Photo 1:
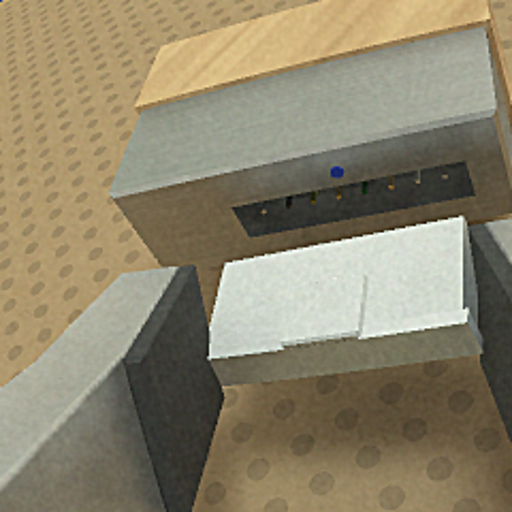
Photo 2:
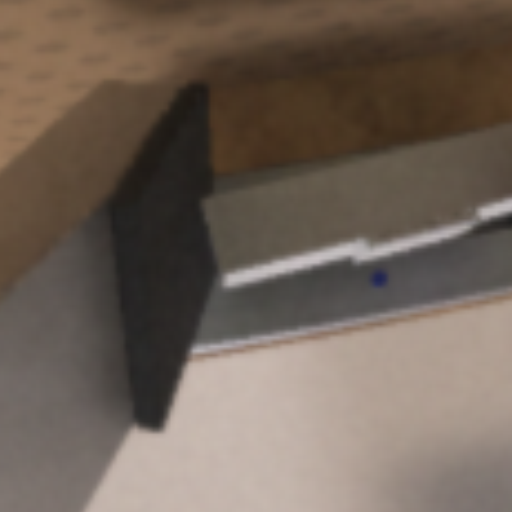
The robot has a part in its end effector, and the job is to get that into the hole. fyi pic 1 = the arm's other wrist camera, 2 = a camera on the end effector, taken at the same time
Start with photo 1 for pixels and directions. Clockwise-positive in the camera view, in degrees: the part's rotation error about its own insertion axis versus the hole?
-5°
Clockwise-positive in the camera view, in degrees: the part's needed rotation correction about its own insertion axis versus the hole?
5°
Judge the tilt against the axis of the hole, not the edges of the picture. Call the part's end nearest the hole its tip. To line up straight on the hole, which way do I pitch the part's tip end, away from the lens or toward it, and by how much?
Away from the lens, 3°
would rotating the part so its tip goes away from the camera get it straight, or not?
yes
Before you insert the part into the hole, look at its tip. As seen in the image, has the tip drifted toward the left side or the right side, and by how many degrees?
The right side, 2 degrees
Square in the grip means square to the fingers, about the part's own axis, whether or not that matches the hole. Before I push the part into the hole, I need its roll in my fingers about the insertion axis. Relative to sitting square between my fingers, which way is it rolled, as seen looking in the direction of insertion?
Counterclockwise
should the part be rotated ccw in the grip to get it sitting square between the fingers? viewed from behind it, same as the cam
no
